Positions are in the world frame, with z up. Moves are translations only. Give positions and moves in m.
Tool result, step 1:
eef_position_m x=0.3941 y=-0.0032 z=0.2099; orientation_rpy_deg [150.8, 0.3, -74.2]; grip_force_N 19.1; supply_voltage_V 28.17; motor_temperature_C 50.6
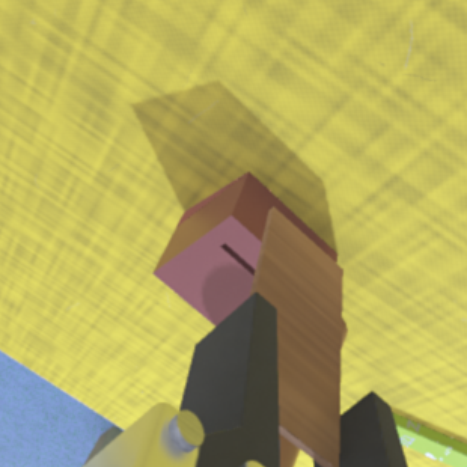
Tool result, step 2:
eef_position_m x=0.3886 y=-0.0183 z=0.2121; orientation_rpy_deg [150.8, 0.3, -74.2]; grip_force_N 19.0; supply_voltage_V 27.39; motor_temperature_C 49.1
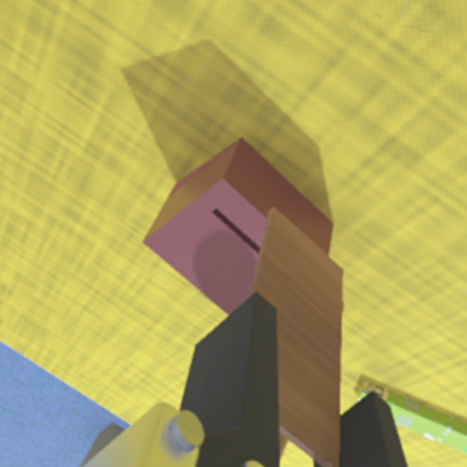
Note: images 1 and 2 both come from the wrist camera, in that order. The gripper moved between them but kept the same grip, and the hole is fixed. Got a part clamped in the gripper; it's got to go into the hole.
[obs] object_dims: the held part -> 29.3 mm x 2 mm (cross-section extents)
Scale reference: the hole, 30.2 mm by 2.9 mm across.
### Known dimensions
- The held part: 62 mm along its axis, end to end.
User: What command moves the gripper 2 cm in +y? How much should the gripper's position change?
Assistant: x=0.0000 y=0.0200 z=0.0000
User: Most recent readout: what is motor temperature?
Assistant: 49.1 C
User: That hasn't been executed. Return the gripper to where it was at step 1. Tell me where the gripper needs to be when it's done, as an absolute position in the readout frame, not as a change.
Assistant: x=0.3941 y=-0.0032 z=0.2099
